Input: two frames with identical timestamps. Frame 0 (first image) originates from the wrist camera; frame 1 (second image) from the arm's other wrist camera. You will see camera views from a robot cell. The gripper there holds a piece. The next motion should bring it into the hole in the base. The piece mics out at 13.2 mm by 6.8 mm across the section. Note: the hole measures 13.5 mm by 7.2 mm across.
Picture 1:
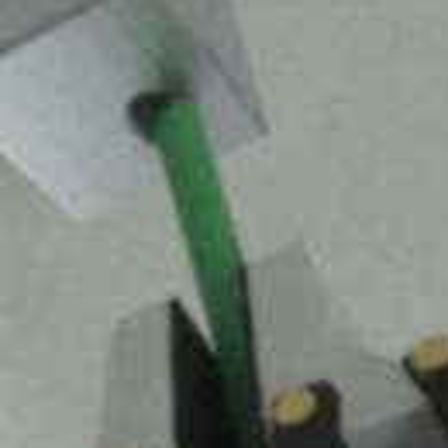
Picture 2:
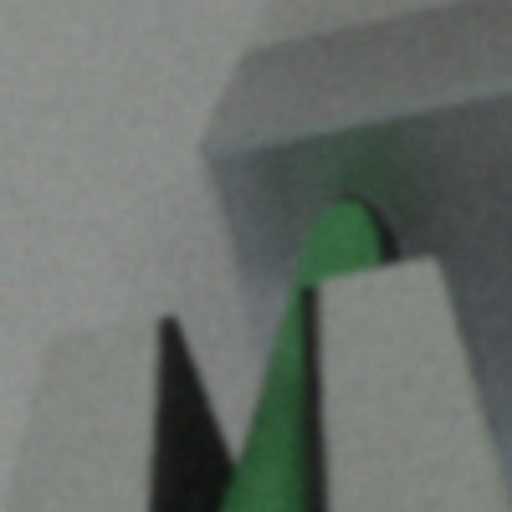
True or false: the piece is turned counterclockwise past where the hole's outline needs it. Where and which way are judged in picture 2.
False
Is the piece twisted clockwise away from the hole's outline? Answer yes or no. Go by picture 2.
Yes
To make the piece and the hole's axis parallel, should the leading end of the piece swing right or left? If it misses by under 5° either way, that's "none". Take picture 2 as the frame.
none
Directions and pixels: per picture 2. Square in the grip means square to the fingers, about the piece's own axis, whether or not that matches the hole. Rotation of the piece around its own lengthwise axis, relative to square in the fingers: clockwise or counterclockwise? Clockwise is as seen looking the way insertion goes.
Clockwise
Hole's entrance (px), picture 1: [160, 121]
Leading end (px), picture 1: [179, 132]
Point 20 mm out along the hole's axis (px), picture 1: [189, 234]
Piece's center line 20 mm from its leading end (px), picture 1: [212, 245]
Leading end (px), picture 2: [337, 272]
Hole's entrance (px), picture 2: [363, 269]
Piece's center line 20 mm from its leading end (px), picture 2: [315, 360]
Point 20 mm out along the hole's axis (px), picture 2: [350, 354]
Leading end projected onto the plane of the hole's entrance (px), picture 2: [338, 263]
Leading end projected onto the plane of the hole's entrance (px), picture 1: [176, 119]
